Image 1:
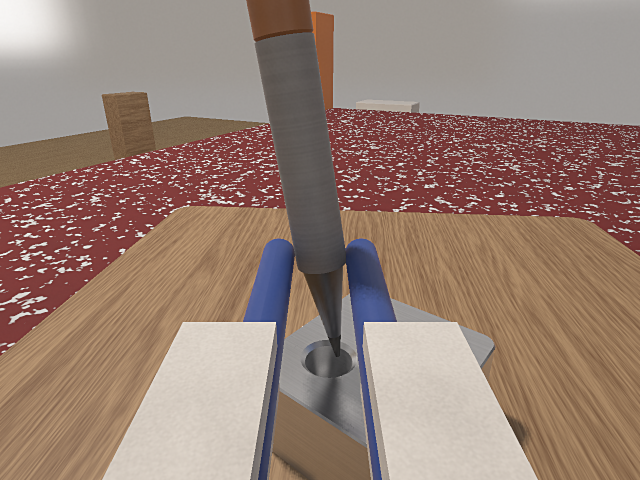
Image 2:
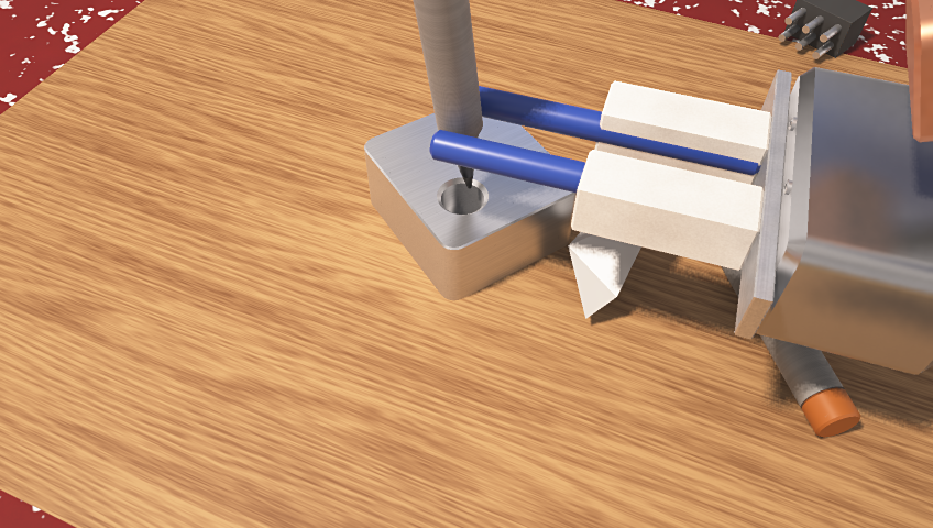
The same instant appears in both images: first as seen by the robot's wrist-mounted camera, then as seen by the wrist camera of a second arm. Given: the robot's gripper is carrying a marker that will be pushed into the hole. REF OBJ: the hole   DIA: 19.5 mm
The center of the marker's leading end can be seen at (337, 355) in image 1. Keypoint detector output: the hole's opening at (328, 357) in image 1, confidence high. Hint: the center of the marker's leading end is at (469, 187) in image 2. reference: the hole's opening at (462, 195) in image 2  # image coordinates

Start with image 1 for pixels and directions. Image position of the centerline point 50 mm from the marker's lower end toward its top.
(318, 240)

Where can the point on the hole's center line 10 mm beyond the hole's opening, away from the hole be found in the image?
(328, 337)

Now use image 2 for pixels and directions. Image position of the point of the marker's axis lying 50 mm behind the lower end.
(457, 109)

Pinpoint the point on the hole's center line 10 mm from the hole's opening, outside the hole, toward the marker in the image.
(462, 179)

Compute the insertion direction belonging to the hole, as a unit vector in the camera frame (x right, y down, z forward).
[-0.01, 0.63, 0.78]

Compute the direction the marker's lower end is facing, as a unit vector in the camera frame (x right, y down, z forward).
[0.10, 0.52, 0.85]

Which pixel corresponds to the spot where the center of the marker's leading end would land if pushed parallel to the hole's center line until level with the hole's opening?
(469, 191)

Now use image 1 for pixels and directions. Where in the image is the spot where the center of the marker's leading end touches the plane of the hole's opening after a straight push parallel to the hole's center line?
(337, 360)

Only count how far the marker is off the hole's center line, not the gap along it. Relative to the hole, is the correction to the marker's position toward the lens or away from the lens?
Away from the lens

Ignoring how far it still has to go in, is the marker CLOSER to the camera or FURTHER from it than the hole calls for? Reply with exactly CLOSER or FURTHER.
CLOSER

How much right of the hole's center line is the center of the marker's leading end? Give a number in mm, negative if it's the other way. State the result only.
3.6

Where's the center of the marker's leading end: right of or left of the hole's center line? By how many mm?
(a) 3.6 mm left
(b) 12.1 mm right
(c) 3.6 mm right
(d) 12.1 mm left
c

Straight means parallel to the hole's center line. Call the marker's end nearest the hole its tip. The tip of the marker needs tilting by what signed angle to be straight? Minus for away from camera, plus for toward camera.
-3°

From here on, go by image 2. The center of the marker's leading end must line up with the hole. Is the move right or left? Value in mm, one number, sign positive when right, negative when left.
-3.0

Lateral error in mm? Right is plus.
3.0 mm
